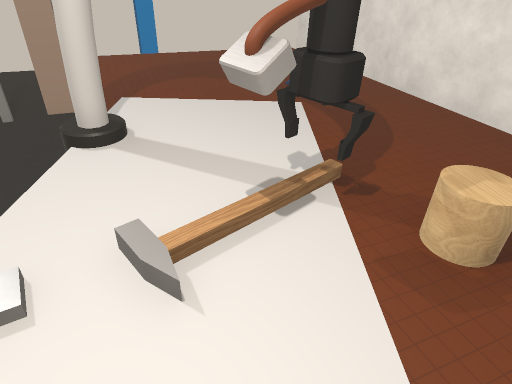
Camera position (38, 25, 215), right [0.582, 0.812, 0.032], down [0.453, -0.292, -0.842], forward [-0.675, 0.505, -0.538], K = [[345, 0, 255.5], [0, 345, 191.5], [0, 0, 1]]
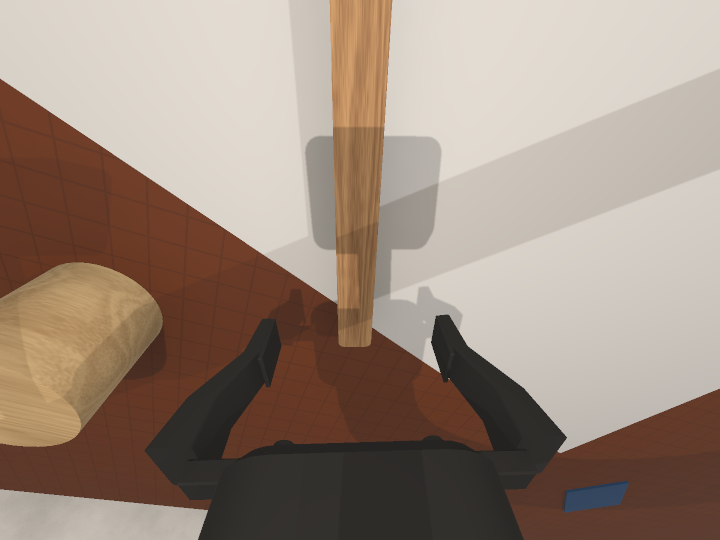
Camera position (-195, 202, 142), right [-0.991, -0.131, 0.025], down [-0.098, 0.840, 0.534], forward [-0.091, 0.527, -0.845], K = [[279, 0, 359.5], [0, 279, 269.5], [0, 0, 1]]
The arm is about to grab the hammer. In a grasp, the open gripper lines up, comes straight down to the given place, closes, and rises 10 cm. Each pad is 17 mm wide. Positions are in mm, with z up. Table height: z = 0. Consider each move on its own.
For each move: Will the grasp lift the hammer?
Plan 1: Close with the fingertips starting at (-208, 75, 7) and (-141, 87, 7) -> No
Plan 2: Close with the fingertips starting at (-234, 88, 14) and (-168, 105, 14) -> Yes
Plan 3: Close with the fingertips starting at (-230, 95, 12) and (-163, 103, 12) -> Yes
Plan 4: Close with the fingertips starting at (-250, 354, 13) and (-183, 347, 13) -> No
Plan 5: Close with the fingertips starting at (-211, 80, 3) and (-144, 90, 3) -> No
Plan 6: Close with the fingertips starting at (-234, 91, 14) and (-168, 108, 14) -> Yes
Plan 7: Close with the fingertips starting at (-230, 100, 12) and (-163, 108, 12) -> Yes
